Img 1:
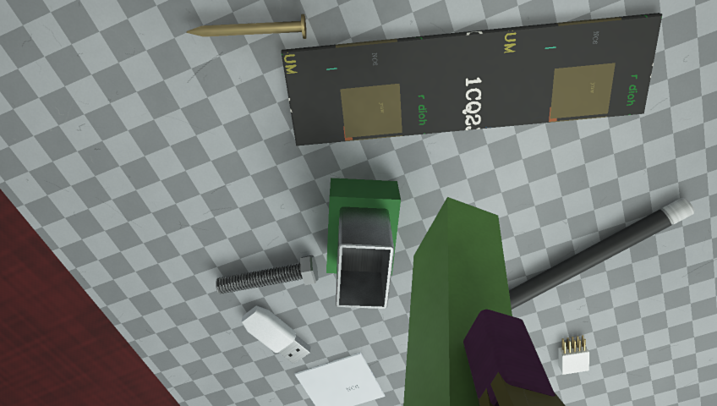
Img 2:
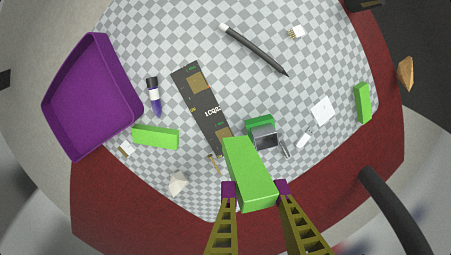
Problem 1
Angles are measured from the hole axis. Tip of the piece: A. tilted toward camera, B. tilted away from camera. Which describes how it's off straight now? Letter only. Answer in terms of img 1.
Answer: A
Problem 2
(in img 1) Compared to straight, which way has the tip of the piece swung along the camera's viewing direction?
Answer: Toward the camera
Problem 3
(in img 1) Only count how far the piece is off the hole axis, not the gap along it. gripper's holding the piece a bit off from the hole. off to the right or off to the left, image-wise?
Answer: to the right
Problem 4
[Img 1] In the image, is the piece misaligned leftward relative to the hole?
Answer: No
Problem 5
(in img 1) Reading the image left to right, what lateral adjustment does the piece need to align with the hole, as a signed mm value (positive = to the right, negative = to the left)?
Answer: -31.9 mm
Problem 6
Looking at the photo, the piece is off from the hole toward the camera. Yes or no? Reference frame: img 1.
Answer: Yes
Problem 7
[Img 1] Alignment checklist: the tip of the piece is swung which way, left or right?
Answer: right
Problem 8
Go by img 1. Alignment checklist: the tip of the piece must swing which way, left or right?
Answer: left
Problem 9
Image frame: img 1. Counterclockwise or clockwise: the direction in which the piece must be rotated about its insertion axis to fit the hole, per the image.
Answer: counterclockwise
